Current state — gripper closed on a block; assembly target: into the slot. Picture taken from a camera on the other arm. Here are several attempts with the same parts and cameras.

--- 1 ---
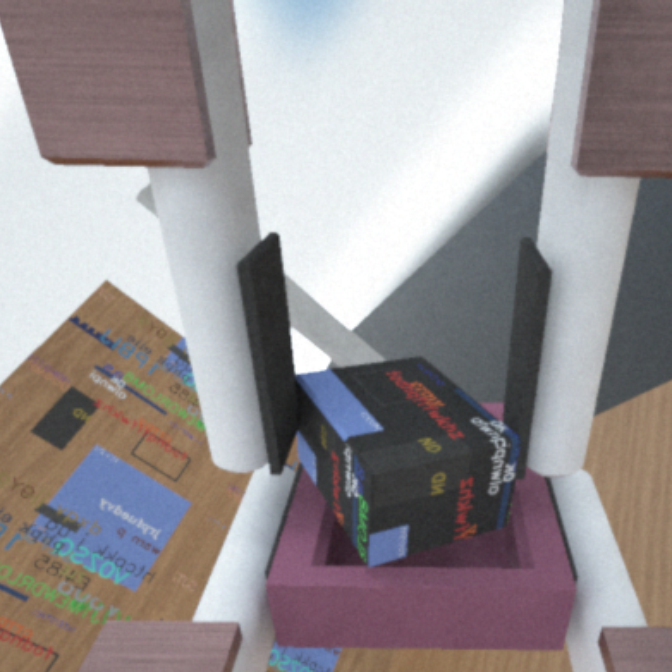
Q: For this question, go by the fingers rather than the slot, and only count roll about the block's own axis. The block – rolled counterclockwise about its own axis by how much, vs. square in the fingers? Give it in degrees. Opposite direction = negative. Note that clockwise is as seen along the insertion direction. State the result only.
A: 28
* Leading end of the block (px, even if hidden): [396, 493]

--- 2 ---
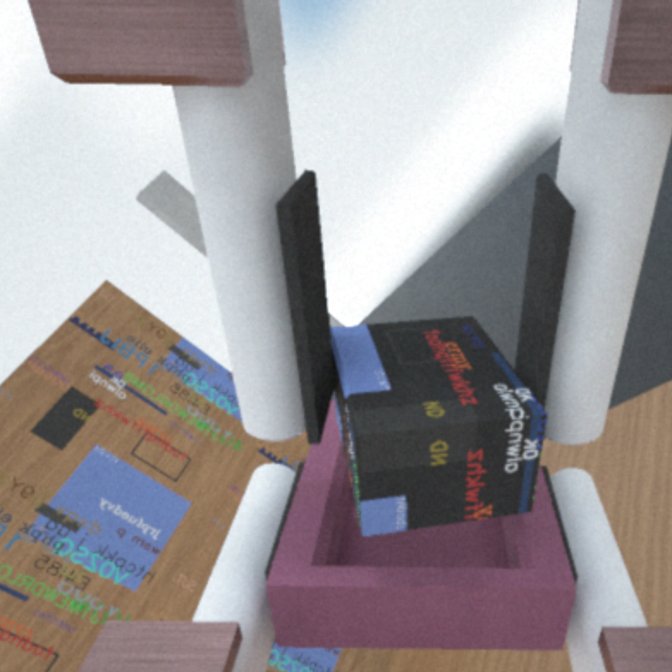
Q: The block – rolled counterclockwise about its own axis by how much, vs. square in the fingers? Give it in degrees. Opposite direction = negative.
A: 13
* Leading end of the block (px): [424, 462]

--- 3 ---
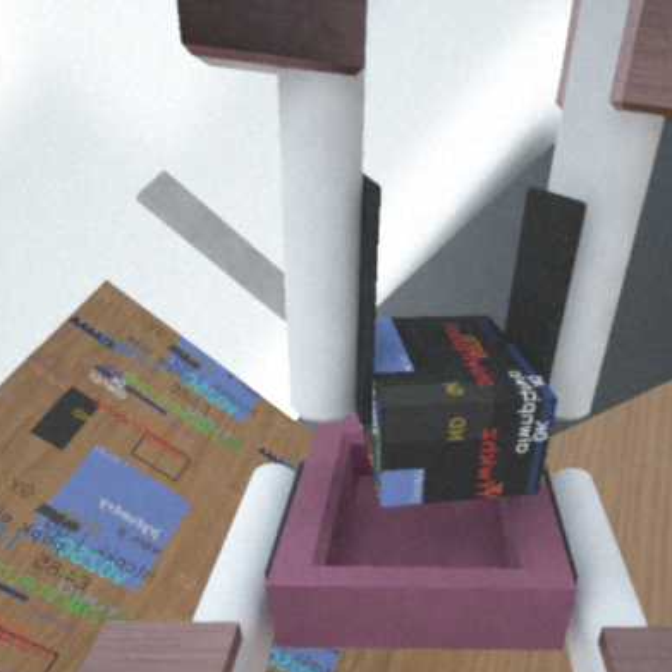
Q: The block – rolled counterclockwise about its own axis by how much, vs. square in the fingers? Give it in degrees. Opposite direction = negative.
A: 0
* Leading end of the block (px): [438, 447]

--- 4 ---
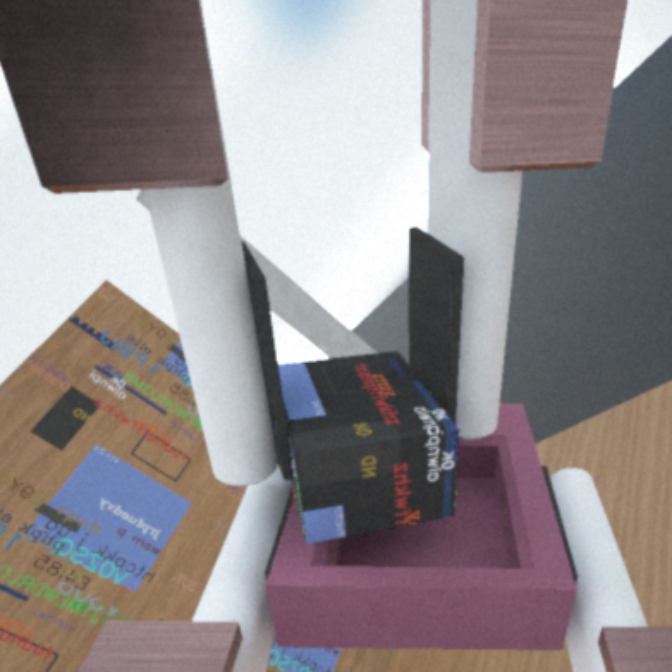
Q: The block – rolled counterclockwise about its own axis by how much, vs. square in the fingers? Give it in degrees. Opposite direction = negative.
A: -3
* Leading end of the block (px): [360, 480]

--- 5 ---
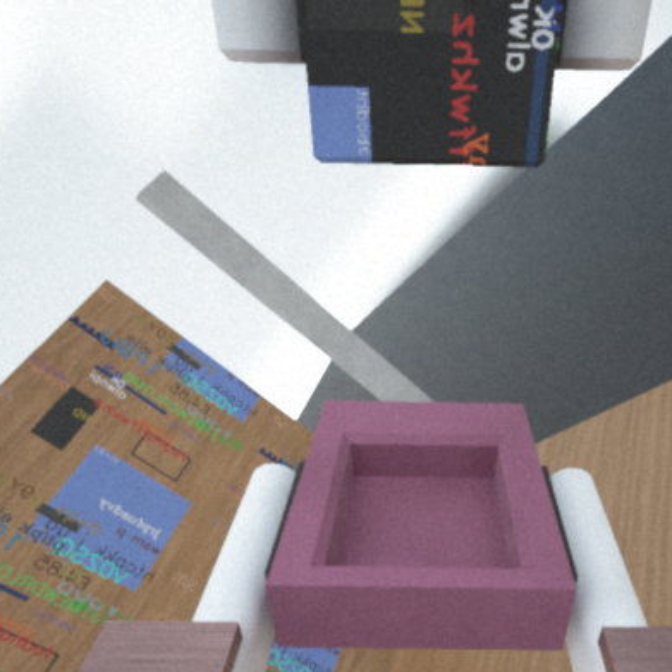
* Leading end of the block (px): [429, 150]

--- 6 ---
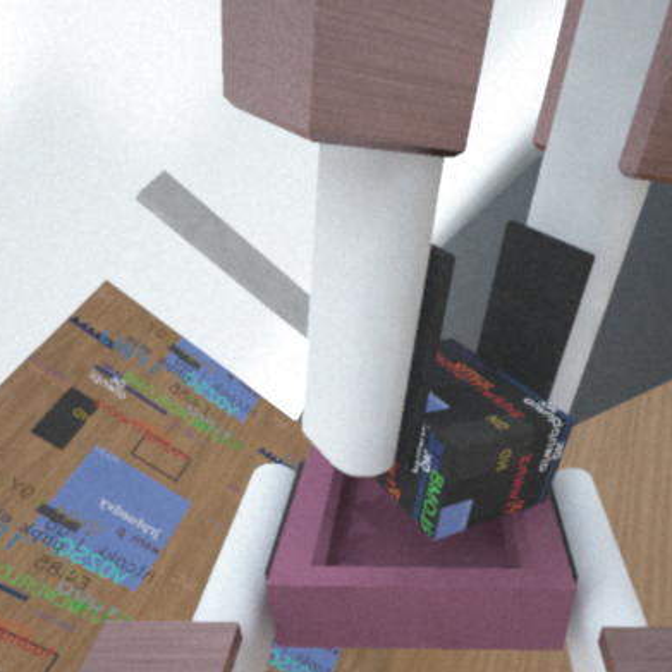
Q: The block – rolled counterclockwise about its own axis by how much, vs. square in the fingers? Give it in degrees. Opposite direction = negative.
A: 0
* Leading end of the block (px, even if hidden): [435, 470]

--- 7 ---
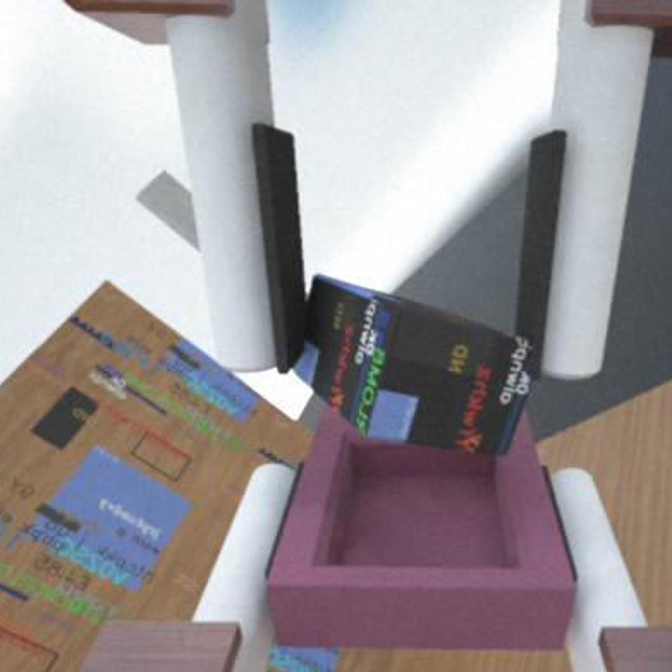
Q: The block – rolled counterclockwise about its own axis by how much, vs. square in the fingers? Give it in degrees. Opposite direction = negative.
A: 30
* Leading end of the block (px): [392, 414]

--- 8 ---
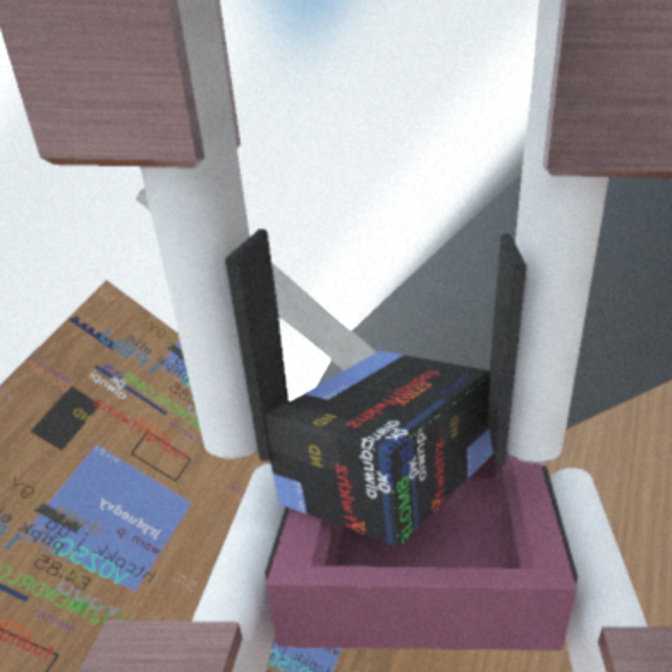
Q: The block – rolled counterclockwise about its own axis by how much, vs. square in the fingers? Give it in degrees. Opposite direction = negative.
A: -31
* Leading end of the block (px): [391, 480]
